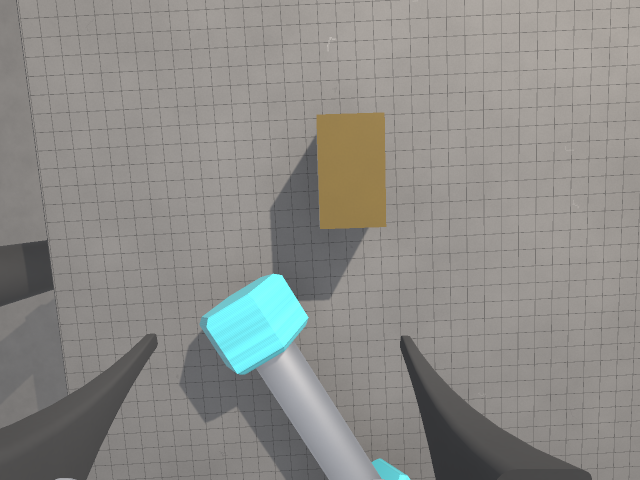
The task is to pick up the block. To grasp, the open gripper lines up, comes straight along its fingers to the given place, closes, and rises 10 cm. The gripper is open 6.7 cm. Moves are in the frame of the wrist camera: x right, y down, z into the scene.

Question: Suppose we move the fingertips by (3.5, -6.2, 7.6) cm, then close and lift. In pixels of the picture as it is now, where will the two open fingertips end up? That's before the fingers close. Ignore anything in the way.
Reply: (299, 170) and (435, 171)

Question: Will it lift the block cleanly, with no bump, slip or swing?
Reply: Yes

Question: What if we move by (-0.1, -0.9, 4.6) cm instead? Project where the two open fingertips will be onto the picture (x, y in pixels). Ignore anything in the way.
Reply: (208, 284) and (373, 286)

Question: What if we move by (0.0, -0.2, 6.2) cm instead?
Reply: (221, 296) and (368, 297)
